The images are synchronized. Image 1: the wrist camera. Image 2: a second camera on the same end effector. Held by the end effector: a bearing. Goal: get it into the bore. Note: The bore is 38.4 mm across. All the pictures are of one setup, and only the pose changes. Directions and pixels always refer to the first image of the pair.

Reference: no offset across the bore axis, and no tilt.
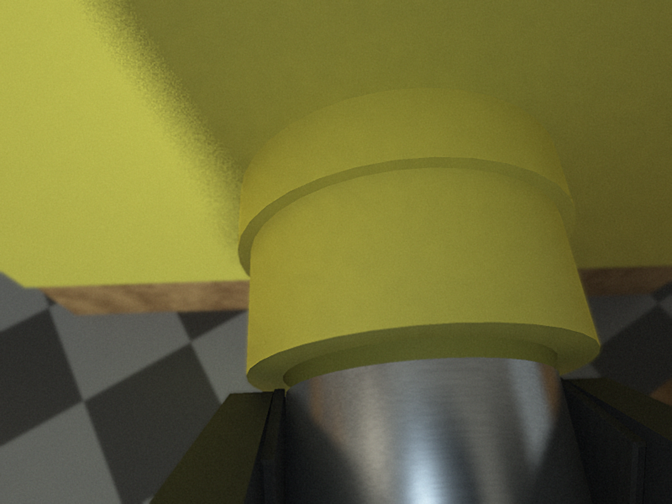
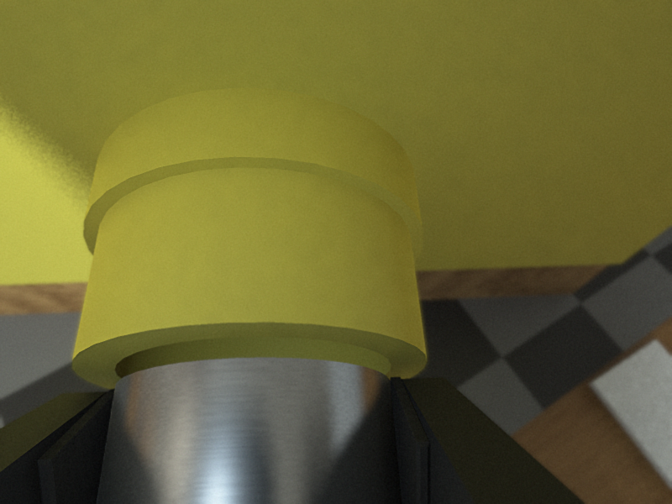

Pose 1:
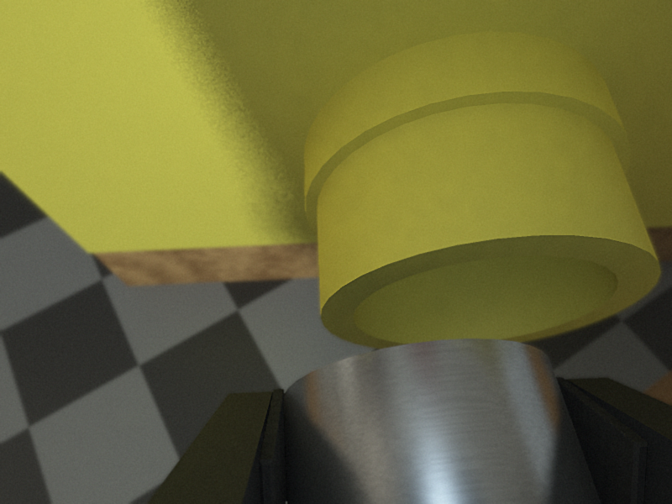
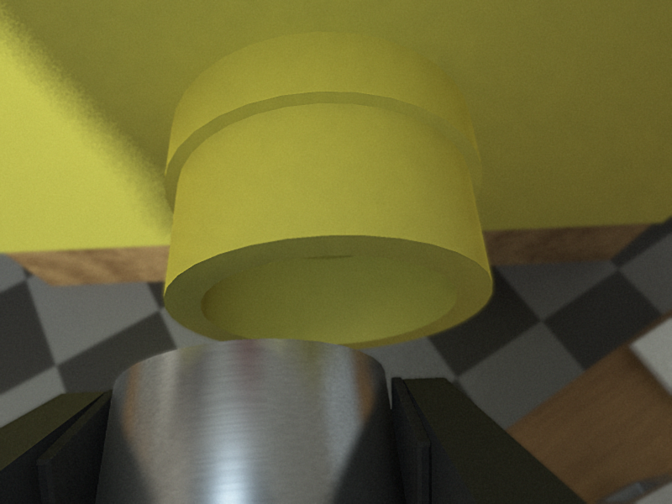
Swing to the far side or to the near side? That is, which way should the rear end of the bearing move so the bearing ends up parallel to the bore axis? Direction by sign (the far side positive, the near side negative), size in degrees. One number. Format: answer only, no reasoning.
5

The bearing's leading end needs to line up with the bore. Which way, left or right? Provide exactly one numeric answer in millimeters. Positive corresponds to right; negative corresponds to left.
11.0
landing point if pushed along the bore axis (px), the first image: (404, 315)

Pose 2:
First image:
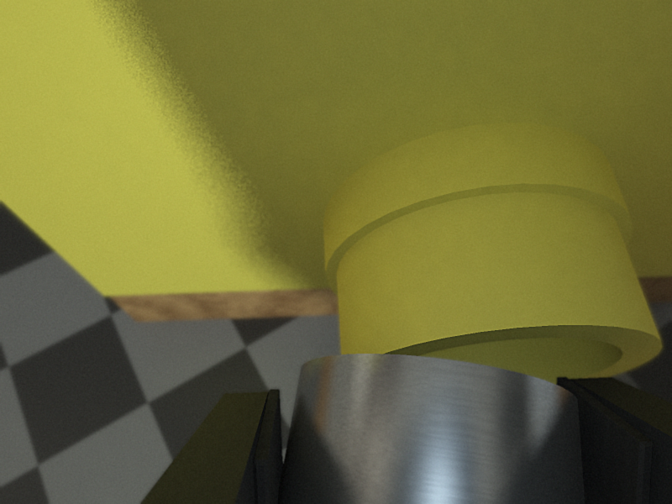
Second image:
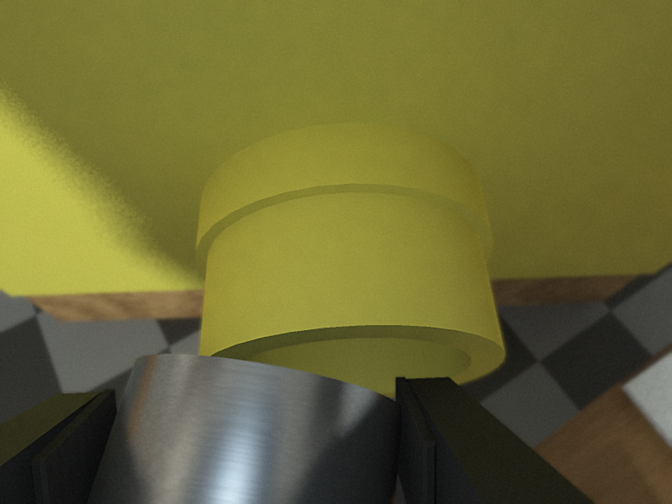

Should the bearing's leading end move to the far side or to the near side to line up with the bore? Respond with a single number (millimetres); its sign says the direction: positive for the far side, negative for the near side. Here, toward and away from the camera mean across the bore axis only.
11.5

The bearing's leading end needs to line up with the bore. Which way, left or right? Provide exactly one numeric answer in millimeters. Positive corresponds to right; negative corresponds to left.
9.3
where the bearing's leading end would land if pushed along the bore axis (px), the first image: (426, 363)
